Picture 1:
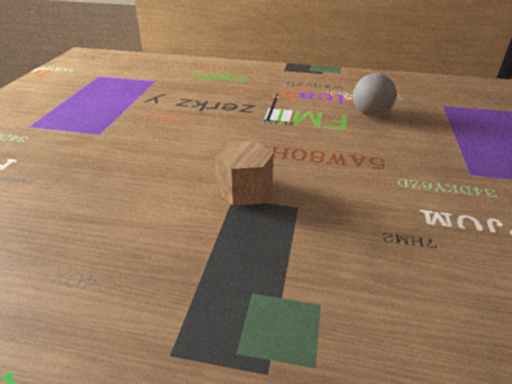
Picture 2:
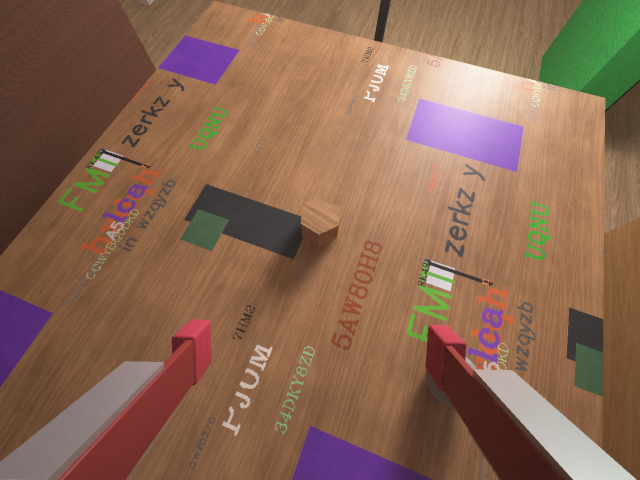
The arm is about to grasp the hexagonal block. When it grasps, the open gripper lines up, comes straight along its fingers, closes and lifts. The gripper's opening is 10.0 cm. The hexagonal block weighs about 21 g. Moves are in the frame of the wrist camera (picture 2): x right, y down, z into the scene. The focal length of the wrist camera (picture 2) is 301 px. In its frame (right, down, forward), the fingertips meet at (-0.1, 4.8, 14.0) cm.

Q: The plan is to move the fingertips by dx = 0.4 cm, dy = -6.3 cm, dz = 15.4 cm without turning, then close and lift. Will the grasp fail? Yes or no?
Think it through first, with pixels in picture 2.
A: Open fingertips: (272, 224) and (375, 226)
Their height above the table: 2.2 cm
Way in: clear.
The fingers overlap it by 1.5 cm from their tips.
Width at the pads: 3.6 cm
Once gripped, the pads press on it head-on.
Weight: about 21 g
Center of mass: (320, 222)
The pads can hold that.
Answer: No
